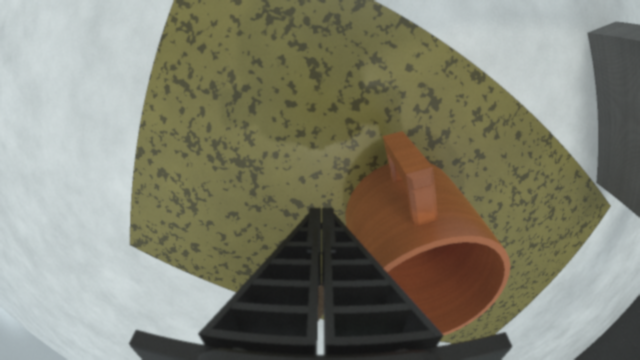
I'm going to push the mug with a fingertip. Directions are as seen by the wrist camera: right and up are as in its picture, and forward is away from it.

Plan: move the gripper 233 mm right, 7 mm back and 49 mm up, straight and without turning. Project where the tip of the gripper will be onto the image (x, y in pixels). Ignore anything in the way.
[630, 141]

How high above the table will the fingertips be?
53 mm

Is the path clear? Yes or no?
No

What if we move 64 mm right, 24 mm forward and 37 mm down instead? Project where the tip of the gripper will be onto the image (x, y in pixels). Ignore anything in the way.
[432, 278]

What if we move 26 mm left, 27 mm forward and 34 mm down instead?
[275, 276]

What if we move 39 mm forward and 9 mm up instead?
[321, 199]

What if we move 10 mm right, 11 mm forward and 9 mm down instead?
[342, 239]
